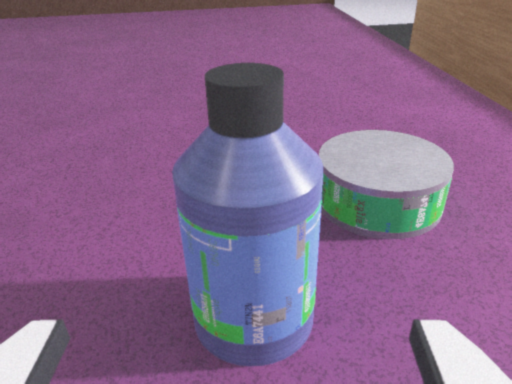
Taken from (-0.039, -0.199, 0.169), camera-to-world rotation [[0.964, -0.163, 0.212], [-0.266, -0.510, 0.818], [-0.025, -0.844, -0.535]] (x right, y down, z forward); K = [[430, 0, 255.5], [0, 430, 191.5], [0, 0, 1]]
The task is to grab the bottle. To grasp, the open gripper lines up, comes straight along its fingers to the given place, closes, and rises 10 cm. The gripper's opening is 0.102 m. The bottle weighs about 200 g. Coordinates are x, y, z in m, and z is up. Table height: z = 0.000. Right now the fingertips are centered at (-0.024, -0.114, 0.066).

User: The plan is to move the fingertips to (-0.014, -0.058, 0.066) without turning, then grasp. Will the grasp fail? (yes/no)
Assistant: no
